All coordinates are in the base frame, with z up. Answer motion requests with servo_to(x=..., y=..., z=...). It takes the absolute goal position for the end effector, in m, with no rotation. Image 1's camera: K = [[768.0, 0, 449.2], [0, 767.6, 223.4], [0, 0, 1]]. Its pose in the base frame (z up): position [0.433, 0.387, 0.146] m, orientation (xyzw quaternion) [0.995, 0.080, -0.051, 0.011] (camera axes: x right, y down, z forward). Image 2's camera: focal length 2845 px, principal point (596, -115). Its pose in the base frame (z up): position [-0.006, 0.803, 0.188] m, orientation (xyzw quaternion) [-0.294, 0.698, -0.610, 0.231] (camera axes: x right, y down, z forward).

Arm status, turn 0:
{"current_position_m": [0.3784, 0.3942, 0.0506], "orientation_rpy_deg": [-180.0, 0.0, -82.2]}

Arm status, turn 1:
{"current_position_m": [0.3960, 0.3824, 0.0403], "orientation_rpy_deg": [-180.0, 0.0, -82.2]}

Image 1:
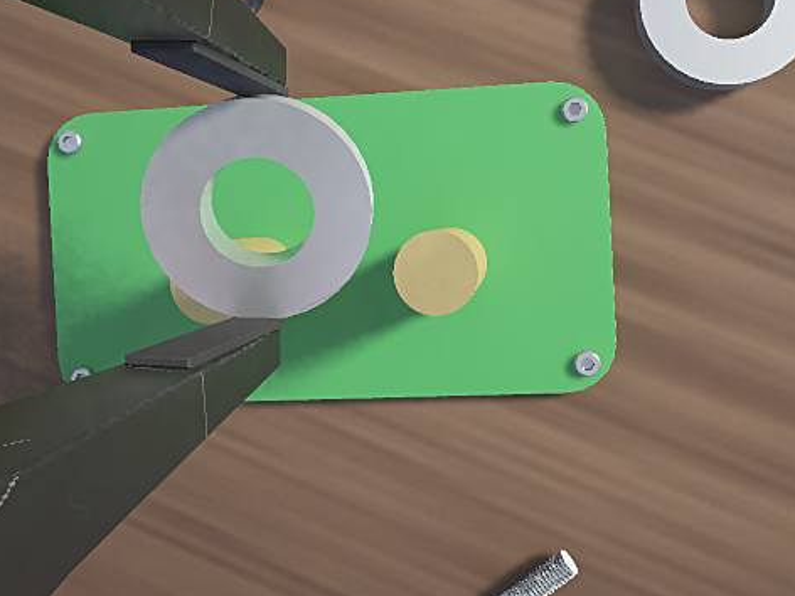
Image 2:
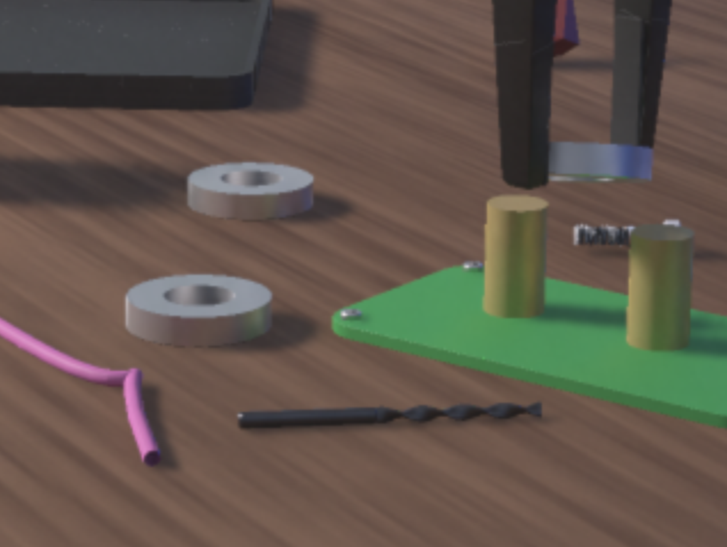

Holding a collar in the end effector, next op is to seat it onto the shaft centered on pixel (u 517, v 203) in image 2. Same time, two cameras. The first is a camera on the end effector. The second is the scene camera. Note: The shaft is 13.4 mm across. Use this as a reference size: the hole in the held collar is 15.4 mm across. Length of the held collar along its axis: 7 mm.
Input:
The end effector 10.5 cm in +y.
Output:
servo_to(x=0.3960, y=0.4874, z=0.0403)
